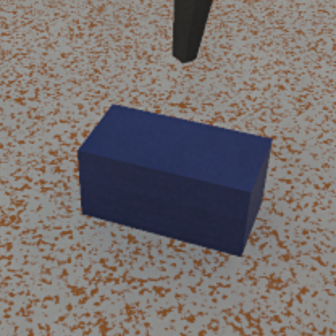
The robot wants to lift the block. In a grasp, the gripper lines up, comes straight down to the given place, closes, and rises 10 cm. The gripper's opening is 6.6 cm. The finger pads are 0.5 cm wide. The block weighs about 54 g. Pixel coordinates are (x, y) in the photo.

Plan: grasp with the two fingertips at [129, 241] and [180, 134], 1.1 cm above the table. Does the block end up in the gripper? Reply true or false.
true
